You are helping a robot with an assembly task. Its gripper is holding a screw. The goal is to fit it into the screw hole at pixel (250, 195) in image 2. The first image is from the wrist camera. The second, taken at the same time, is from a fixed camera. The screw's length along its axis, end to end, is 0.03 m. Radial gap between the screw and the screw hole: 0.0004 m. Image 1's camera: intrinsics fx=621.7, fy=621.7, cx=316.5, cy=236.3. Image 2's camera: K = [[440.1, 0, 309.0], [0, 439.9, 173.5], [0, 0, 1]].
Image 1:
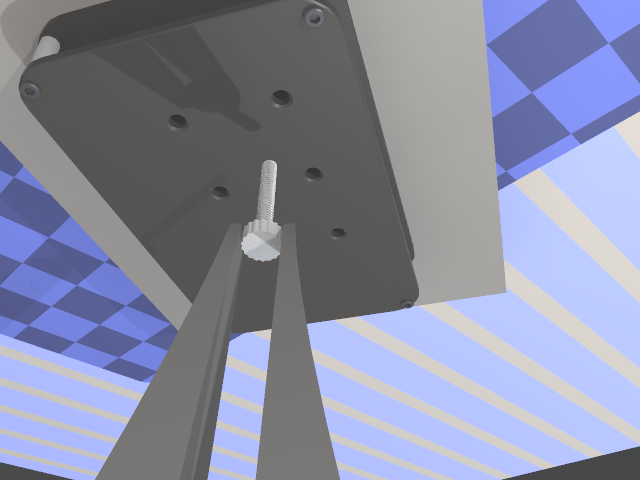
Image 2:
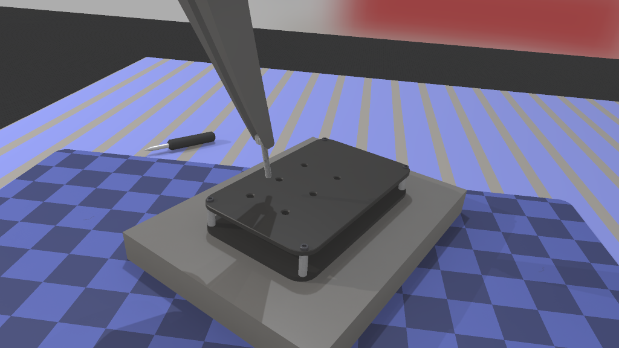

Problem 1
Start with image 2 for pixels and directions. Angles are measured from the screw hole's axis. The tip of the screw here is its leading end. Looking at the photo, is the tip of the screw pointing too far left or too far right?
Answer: It's pointing too far right.
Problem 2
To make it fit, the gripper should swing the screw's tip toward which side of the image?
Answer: Left
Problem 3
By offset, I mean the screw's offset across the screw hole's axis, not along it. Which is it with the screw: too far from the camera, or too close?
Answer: Too far from the camera, 3.6 mm.
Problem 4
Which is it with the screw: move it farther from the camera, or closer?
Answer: Move it closer to the camera, 3.6 mm.
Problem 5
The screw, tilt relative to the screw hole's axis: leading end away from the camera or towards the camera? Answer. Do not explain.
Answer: away
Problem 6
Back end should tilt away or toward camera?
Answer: away
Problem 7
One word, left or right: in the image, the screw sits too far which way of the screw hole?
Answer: right
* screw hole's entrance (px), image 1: (281, 99)
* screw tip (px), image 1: (269, 165)
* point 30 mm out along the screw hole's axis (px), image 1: (276, 185)
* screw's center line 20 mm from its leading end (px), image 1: (265, 216)
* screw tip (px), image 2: (268, 176)
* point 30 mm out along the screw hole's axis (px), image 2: (250, 154)
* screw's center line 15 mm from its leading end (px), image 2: (265, 156)
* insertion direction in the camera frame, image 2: [-0.06, 0.88, 0.48]
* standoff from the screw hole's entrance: 12.1 mm
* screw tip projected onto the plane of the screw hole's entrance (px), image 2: (268, 192)
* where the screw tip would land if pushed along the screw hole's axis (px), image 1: (271, 133)
